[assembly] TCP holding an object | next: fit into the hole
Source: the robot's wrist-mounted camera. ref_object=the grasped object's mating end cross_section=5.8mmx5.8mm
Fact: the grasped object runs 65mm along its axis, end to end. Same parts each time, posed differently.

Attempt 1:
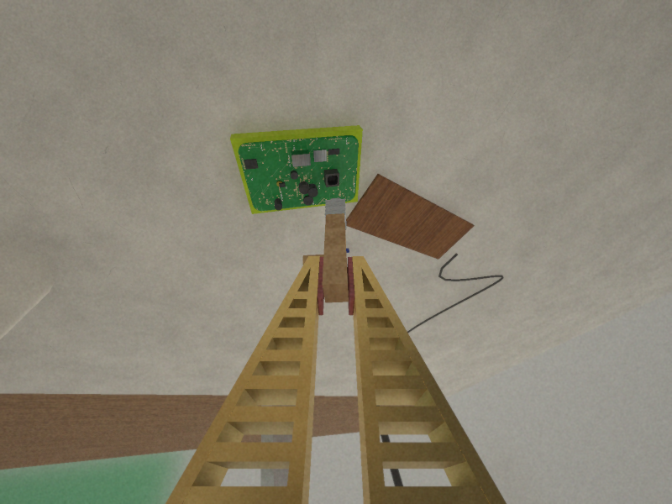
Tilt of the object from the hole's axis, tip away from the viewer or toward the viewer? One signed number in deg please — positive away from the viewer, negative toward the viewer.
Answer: 4
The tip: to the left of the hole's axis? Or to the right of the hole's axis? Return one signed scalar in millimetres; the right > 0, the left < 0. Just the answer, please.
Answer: -3.1
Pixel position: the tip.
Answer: x=335, y=202
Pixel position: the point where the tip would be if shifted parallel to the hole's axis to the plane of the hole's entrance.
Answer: x=327, y=181

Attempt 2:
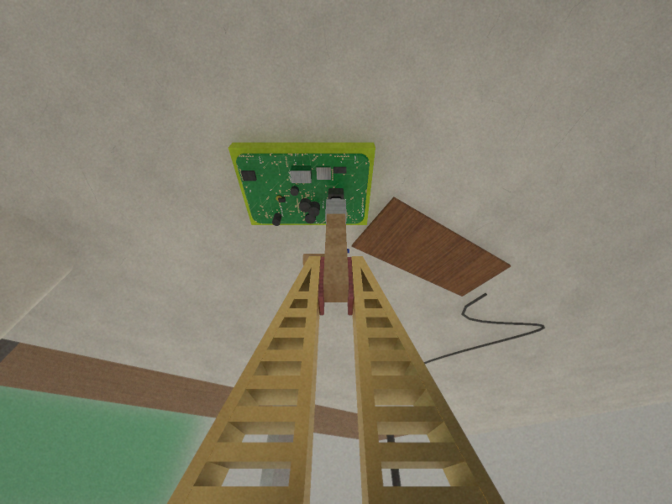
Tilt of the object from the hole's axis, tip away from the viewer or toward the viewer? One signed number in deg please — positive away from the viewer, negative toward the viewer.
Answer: 0
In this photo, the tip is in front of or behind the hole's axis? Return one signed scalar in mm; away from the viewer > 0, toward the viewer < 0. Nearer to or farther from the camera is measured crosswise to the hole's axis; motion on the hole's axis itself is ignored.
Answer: 0.0
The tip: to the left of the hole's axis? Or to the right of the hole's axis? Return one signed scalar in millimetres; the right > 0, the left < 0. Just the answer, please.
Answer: 0.0
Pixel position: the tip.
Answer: x=336, y=202
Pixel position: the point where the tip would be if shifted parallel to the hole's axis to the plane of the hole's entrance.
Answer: x=336, y=201

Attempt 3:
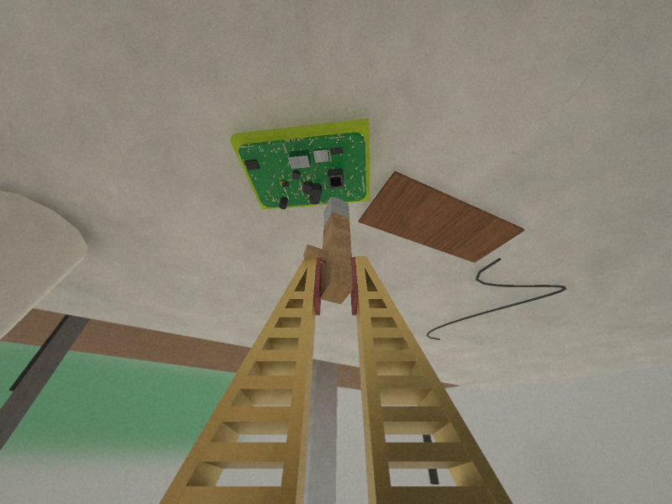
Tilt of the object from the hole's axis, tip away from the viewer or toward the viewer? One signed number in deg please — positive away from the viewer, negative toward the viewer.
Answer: 7
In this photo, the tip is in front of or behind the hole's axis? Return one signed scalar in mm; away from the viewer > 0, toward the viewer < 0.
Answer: 3.8
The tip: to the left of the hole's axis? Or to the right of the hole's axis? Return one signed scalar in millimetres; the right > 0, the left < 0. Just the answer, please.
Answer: 0.6
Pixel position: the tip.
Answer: x=336, y=202
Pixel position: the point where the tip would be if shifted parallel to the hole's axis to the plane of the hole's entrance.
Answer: x=336, y=187

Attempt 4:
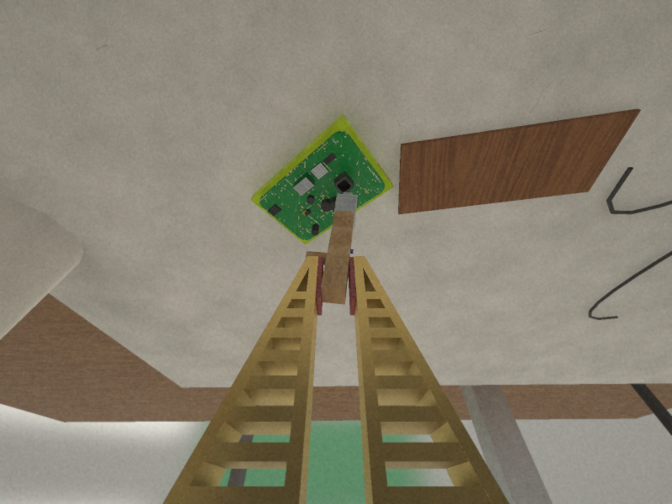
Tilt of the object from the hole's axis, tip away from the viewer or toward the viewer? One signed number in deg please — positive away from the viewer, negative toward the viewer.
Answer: -5
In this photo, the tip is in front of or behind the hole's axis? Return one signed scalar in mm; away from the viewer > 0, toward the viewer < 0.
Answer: 0.6
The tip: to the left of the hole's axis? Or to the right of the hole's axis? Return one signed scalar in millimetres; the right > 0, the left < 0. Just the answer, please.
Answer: 1.9
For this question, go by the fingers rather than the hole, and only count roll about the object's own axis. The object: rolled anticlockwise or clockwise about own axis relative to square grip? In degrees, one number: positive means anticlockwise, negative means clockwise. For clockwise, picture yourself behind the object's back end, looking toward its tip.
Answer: 0
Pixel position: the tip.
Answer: x=347, y=196
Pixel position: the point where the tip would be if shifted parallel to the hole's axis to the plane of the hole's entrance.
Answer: x=347, y=186

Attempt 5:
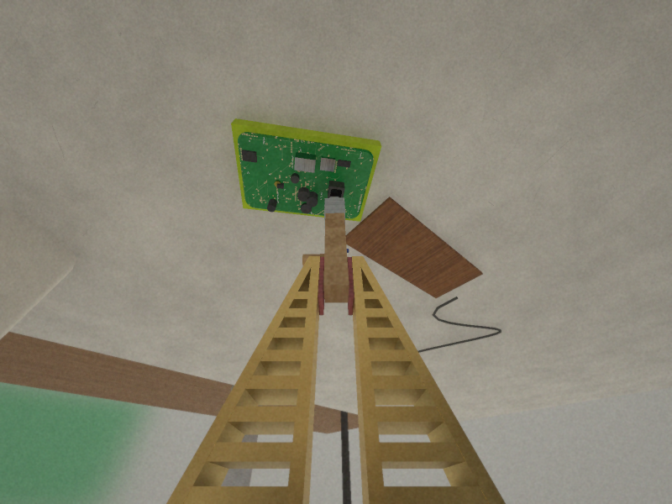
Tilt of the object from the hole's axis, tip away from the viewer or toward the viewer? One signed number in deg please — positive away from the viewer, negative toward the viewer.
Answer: 0
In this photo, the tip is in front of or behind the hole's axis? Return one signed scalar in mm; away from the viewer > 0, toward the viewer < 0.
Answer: 1.8
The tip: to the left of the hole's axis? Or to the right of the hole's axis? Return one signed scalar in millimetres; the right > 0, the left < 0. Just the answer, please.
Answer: -1.0
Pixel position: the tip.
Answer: x=334, y=200
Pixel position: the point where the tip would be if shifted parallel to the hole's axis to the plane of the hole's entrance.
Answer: x=334, y=196

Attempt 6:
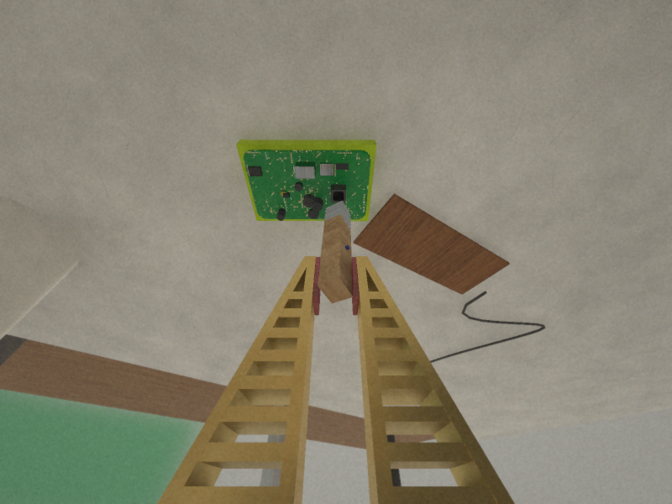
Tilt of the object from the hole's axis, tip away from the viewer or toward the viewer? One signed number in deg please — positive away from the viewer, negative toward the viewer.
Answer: 3
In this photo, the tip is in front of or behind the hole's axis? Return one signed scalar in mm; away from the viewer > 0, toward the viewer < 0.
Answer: 2.5
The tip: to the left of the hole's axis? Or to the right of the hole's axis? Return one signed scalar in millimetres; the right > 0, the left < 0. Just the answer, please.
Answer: 0.0
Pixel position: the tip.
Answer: x=338, y=207
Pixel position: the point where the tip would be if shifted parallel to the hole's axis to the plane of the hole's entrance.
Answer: x=338, y=200

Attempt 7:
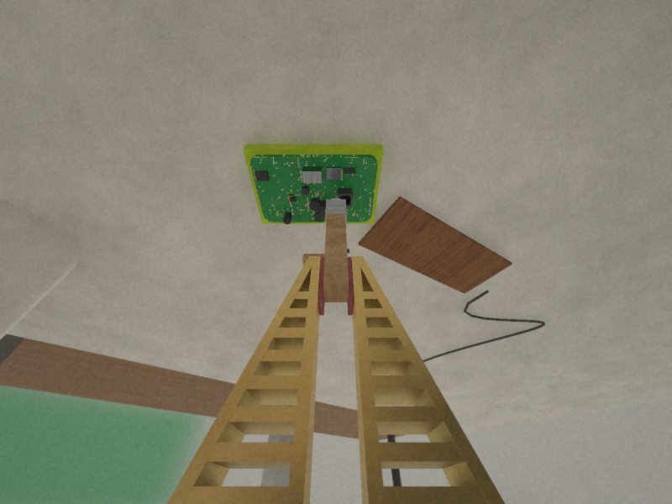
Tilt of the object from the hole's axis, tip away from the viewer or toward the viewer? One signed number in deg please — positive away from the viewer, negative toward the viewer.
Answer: 0
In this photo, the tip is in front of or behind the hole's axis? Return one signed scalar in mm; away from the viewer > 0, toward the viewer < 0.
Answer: -3.2
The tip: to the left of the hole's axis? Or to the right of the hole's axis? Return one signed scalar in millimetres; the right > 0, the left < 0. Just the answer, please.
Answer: -5.5
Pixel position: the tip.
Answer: x=335, y=202
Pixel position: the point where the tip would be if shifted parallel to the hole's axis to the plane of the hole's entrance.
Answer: x=335, y=196

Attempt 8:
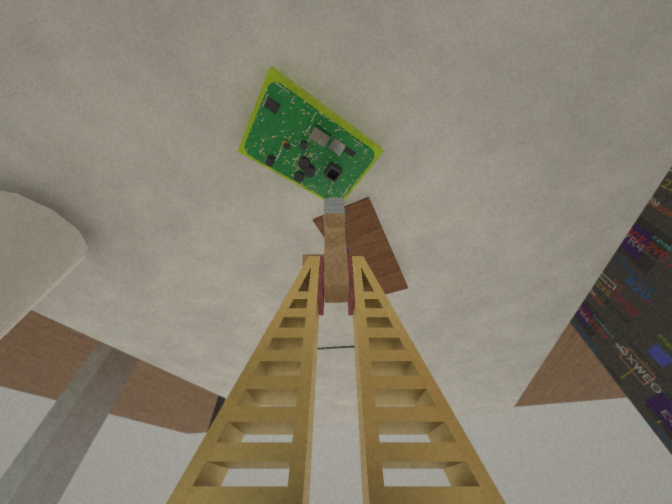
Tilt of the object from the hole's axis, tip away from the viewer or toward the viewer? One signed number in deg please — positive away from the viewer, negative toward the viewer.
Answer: -1
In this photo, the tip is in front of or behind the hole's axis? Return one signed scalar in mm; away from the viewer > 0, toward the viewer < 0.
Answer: 2.7
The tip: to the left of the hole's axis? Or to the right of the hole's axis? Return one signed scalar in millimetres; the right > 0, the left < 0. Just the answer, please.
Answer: 0.6
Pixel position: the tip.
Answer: x=333, y=201
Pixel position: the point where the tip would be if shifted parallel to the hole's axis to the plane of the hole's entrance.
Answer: x=333, y=178
